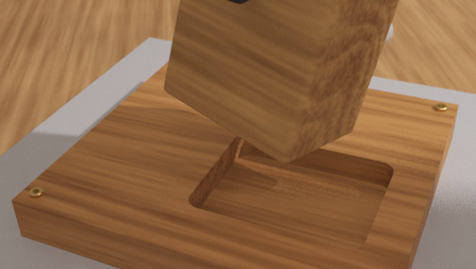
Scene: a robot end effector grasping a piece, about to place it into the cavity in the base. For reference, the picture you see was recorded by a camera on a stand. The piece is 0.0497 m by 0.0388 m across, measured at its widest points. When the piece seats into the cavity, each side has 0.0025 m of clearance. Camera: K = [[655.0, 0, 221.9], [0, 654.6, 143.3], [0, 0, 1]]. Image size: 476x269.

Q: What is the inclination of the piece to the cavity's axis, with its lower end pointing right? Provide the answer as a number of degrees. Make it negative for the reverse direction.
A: -14

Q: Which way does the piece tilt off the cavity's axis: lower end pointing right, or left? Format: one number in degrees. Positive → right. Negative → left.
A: -14

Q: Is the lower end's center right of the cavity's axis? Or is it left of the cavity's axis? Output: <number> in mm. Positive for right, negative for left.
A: -11.2

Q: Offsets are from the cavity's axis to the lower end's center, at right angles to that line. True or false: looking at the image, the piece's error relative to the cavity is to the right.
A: False

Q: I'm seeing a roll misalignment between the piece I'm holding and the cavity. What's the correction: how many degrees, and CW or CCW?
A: 16° CCW

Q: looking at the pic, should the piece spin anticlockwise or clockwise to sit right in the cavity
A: anticlockwise

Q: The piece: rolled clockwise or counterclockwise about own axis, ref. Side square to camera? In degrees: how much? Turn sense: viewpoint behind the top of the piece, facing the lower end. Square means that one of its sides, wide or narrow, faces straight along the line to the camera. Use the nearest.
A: Clockwise, 32°

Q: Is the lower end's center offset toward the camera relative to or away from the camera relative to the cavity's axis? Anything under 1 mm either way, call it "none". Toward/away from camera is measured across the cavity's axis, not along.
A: Away

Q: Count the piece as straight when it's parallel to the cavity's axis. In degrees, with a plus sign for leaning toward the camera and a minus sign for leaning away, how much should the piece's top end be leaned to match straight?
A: +5°

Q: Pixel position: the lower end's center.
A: (258, 111)

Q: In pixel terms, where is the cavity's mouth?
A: (293, 184)

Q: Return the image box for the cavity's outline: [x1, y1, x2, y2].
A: [182, 130, 397, 253]

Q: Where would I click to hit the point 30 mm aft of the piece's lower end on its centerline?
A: (282, 22)

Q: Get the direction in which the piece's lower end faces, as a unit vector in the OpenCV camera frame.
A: [-0.21, 0.85, 0.49]

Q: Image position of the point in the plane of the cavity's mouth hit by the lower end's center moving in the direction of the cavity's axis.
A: (258, 158)

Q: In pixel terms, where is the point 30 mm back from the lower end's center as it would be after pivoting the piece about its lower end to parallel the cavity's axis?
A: (257, 23)
